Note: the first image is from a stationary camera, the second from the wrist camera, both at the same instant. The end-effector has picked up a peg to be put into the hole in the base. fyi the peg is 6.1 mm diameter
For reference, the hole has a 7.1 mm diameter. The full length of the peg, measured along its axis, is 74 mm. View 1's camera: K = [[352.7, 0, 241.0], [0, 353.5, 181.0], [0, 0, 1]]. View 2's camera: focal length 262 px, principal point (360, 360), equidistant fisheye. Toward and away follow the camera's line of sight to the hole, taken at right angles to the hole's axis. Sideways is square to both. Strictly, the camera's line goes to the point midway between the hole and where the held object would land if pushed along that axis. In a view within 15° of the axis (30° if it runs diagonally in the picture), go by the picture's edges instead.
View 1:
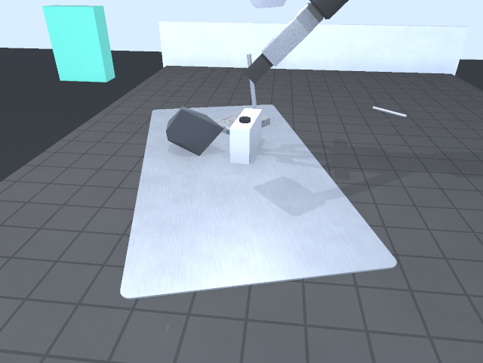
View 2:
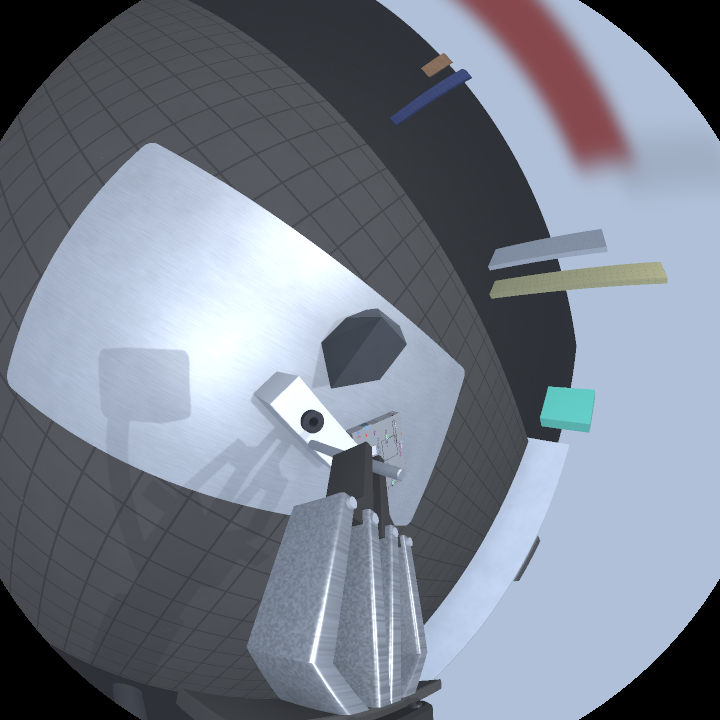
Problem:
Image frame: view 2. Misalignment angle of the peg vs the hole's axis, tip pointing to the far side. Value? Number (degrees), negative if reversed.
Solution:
-4.4
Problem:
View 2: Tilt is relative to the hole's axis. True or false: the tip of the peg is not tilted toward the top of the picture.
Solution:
True
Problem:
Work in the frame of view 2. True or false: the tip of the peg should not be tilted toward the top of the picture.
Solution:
False
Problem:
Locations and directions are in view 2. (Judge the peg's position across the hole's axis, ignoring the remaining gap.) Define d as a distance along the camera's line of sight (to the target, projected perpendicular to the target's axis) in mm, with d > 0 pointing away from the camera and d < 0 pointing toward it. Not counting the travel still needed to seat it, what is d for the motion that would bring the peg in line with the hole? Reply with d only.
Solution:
2.5
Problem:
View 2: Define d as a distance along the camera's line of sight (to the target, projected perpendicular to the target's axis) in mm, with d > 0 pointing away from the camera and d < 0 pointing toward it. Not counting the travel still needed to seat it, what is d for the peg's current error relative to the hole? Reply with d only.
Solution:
-2.5
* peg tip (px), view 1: (254, 107)
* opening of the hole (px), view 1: (245, 118)
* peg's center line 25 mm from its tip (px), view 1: (252, 90)
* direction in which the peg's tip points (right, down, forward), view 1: [0.12, 0.90, 0.42]
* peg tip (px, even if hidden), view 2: (311, 444)
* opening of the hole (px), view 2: (313, 422)
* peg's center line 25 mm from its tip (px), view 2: (334, 452)
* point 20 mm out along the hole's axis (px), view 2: (326, 428)
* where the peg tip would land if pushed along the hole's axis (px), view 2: (301, 436)
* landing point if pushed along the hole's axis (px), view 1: (254, 118)
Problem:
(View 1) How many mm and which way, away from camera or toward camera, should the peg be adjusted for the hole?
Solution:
2.1 mm away from the camera.
